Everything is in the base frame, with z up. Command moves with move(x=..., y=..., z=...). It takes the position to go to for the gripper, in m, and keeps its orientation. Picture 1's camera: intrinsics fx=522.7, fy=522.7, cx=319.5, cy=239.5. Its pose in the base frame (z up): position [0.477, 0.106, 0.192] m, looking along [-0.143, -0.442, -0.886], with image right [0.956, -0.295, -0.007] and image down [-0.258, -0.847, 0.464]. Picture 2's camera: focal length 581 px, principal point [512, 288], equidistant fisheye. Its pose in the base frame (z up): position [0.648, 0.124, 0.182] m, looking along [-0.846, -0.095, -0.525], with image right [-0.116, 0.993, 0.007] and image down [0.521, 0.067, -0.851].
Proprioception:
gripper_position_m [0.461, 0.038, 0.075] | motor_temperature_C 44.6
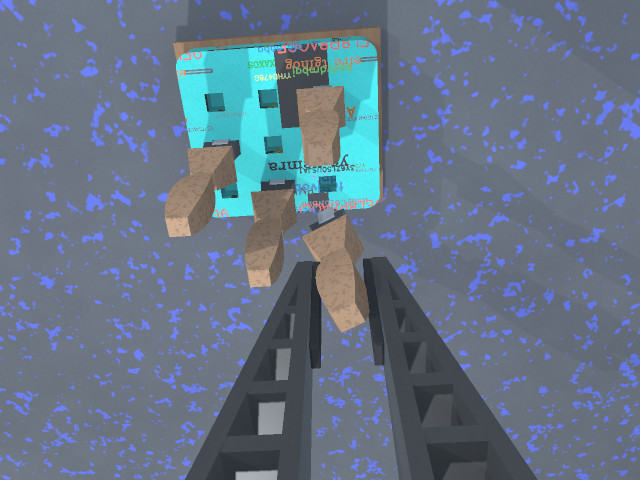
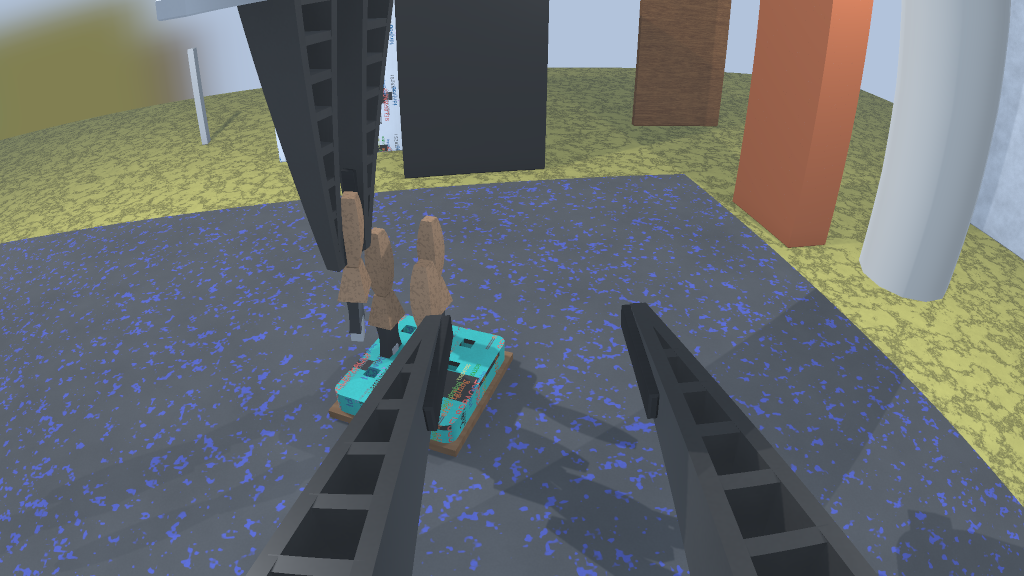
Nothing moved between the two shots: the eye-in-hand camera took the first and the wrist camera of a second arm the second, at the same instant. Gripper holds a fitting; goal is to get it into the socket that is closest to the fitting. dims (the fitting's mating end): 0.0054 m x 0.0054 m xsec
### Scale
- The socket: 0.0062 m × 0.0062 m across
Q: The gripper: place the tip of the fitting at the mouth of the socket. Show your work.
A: Now at [0.461, 0.038, 0.075]
Move by [0.001, 0.004, -0.019]
x: 0.461 + 0.001 = 0.462
y: 0.038 + 0.004 = 0.042
z: 0.075 - 0.019 = 0.056
Answer: move(x=0.462, y=0.042, z=0.056)
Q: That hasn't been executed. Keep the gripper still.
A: move(x=0.461, y=0.038, z=0.075)
